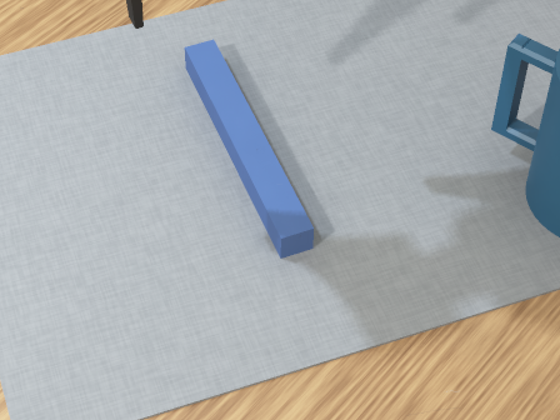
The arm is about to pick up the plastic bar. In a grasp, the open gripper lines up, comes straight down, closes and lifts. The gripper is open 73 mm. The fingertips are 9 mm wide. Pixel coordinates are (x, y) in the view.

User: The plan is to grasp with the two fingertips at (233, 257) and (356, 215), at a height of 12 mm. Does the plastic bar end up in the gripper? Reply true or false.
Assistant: true
